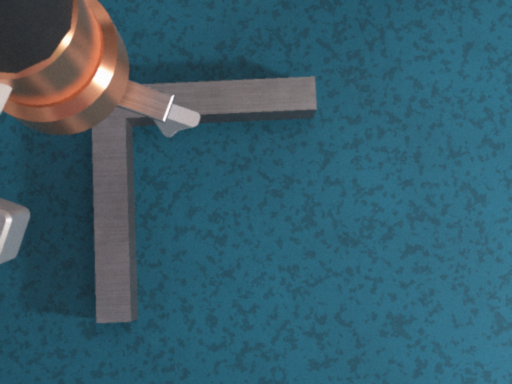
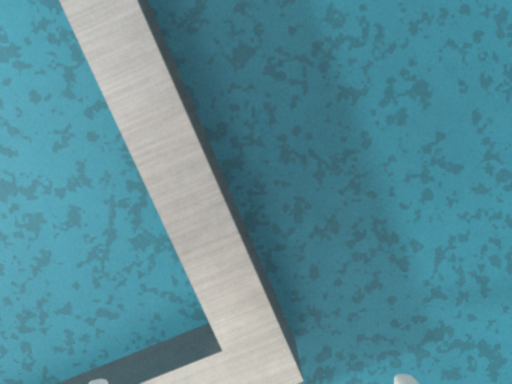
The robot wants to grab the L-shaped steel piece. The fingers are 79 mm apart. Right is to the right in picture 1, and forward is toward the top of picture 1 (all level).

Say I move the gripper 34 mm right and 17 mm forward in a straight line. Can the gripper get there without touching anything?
Yes
